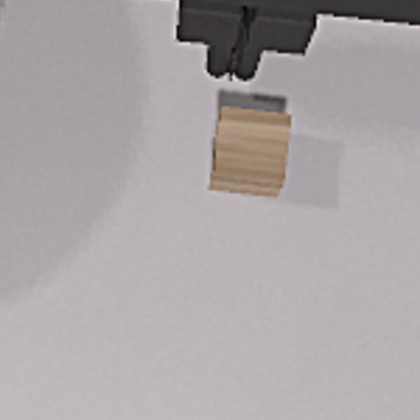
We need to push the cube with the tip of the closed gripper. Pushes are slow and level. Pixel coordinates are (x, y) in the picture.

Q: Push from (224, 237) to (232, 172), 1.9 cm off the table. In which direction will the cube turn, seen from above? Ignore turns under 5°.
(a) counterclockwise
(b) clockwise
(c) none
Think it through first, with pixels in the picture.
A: In the picture, it goes mostly up.
The center of mass is at (249, 153). Projected to the push's height, it's at (251, 148).
The push's line passes left of the center of mass.
Pushing up, left of the center of mass, turns it clockwise.
Answer: b
